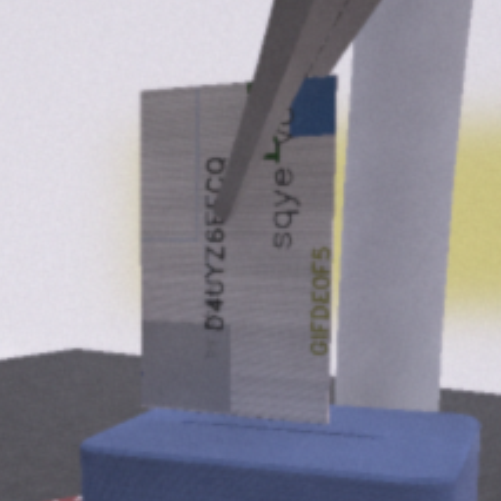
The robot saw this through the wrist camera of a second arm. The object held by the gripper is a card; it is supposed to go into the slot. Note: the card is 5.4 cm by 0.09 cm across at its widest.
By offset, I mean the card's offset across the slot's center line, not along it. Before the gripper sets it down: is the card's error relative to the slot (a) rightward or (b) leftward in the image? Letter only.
b
